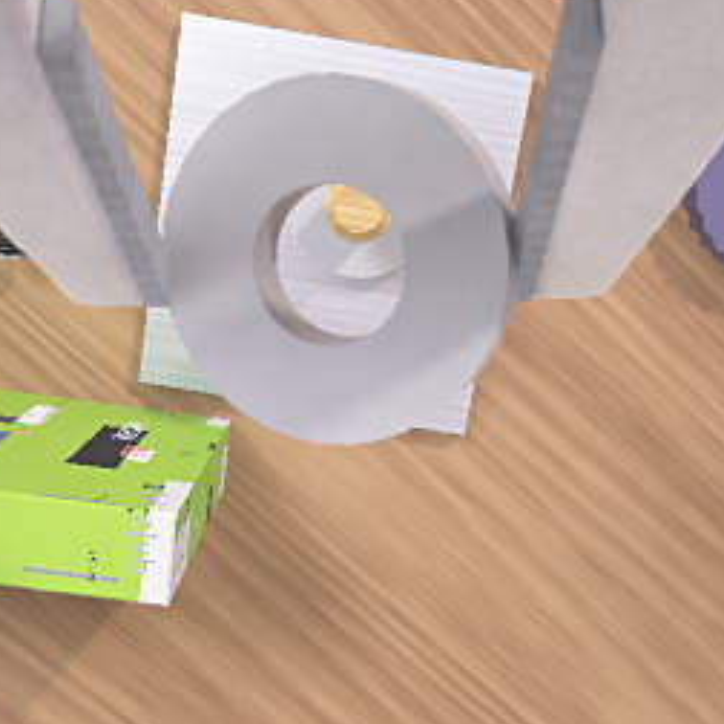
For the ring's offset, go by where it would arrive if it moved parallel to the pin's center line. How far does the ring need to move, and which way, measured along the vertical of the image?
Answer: 2 mm toward the top

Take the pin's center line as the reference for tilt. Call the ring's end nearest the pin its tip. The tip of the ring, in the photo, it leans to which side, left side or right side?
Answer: right

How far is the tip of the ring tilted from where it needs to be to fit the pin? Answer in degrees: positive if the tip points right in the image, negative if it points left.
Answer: +17°
